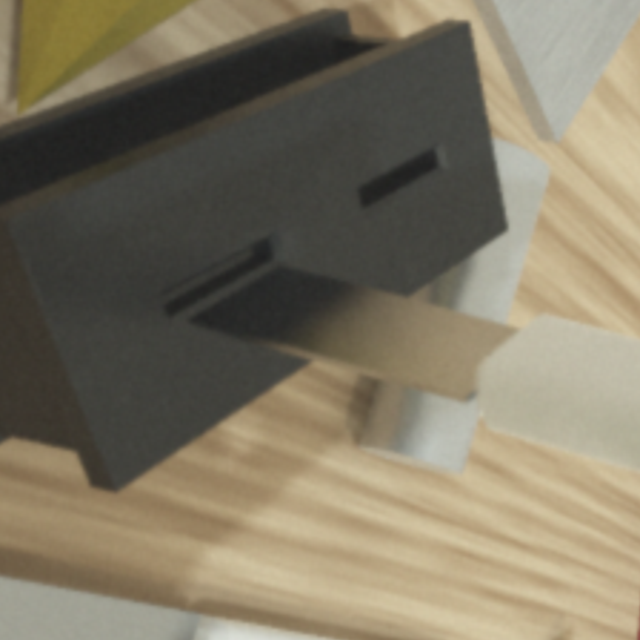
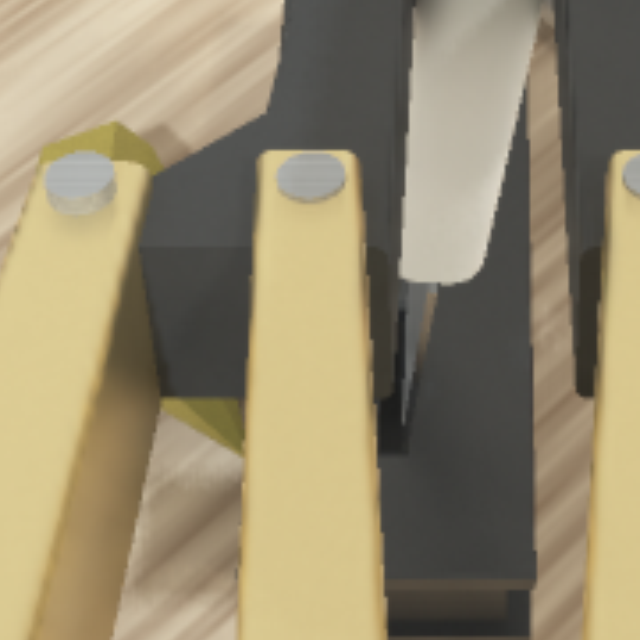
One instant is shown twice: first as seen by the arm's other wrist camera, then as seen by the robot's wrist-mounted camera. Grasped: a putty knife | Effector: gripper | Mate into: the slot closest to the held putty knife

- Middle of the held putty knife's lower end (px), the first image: (235, 293)
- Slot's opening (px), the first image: (226, 277)
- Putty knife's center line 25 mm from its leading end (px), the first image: (393, 336)
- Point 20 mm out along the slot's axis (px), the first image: (347, 297)
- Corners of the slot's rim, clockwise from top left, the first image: (167, 297), (274, 238), (280, 259), (174, 319)
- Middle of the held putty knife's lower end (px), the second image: (406, 375)
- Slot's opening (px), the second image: (392, 375)
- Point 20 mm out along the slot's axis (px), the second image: (385, 309)
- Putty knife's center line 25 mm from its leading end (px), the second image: (421, 288)
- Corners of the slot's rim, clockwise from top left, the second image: (383, 306), (406, 306), (402, 448), (377, 448)
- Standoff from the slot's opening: 1.3 mm
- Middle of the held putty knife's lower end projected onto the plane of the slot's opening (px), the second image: (406, 378)
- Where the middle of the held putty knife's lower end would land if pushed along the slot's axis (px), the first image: (228, 291)

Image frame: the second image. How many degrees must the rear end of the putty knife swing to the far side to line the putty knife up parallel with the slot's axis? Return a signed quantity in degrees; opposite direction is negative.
0

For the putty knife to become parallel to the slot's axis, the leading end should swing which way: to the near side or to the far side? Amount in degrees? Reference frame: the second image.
0°

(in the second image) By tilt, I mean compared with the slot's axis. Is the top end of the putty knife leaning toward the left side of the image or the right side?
Right side

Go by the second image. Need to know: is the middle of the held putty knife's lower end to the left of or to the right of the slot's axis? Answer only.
Right

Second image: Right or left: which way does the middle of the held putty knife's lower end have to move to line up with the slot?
Left

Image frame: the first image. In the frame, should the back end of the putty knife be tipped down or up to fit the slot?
up

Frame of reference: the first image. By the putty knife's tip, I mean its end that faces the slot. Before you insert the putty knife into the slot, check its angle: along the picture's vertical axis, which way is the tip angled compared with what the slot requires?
Up

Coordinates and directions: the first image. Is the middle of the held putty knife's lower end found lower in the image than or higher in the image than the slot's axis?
Lower

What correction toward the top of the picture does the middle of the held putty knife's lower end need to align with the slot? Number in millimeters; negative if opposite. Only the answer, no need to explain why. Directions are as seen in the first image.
1.9
